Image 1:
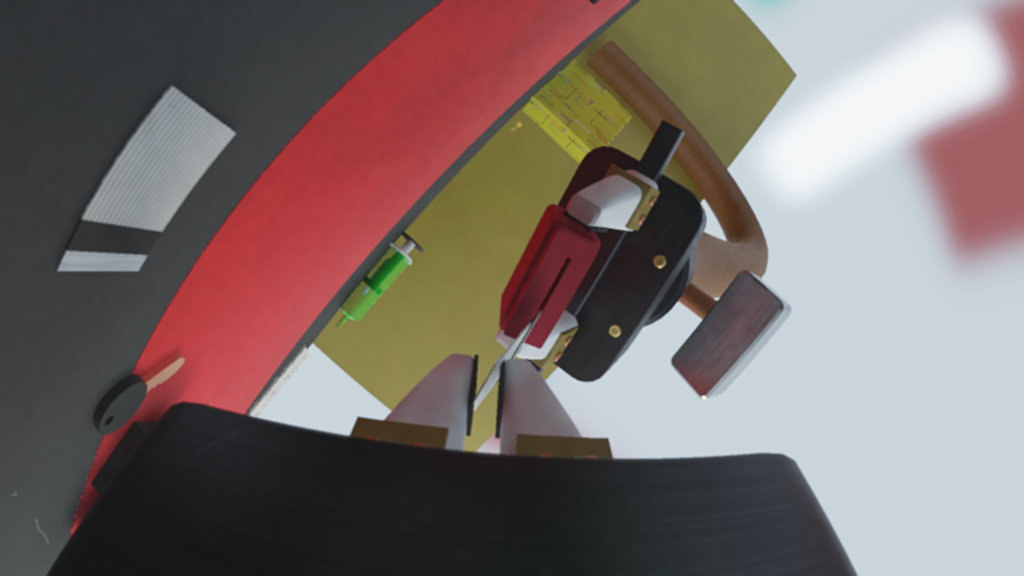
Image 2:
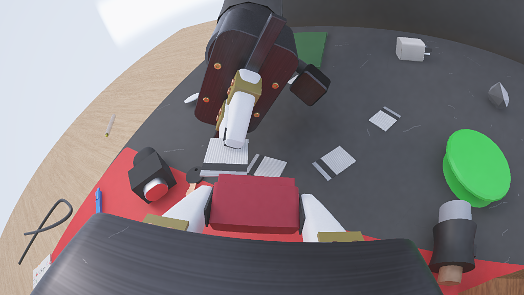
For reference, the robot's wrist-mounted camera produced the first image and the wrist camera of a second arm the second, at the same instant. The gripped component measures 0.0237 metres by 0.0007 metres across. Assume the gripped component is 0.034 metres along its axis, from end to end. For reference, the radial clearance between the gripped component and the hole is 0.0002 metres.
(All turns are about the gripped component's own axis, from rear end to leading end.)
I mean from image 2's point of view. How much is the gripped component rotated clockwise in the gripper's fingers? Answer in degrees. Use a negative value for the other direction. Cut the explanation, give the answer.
-21
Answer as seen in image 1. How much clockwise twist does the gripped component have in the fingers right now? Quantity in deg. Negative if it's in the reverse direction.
+21
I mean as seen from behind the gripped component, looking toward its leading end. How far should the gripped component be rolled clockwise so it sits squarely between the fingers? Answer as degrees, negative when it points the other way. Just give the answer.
-21
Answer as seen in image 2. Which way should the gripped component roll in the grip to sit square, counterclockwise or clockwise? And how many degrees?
clockwise, 21°
